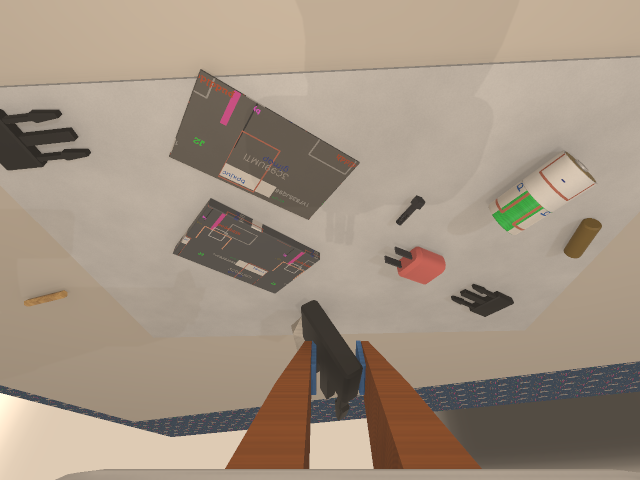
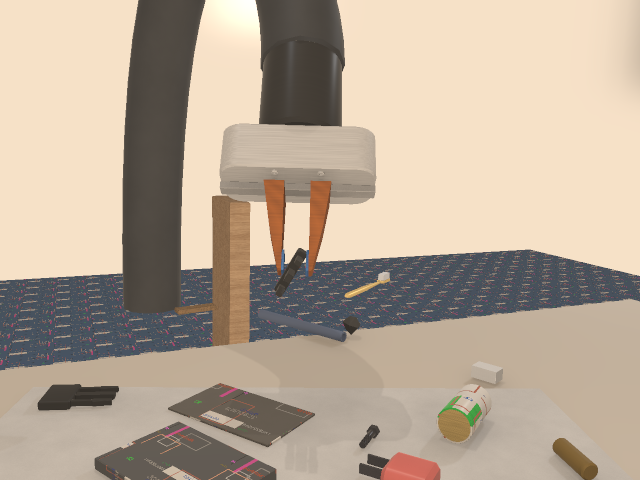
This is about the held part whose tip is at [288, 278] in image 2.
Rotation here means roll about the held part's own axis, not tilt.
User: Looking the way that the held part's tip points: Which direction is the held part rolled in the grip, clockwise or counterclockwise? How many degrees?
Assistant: Counterclockwise, 30°
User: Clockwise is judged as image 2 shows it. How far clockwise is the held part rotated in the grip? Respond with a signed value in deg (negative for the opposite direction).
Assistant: 30
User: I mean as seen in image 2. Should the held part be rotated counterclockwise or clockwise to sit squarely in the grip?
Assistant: Counterclockwise
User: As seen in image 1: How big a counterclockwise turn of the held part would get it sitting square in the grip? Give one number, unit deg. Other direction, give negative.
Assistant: -30
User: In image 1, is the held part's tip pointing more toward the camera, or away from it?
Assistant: Away
